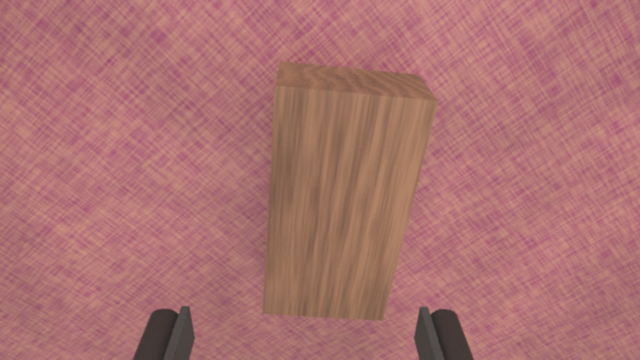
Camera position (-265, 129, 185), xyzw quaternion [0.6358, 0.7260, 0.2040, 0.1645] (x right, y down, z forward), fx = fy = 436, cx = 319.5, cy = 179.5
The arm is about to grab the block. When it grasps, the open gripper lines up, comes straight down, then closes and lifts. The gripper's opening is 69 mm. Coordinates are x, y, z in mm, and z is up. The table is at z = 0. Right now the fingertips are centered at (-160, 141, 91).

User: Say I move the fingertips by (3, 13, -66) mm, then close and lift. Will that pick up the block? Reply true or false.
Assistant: true
